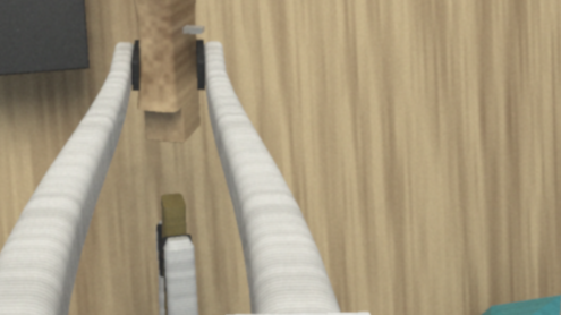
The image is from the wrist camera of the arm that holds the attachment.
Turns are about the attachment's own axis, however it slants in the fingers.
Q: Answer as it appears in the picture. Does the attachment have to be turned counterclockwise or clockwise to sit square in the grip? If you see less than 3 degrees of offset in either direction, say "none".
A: Counterclockwise

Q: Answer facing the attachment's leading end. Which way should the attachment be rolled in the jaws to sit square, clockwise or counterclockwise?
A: Clockwise
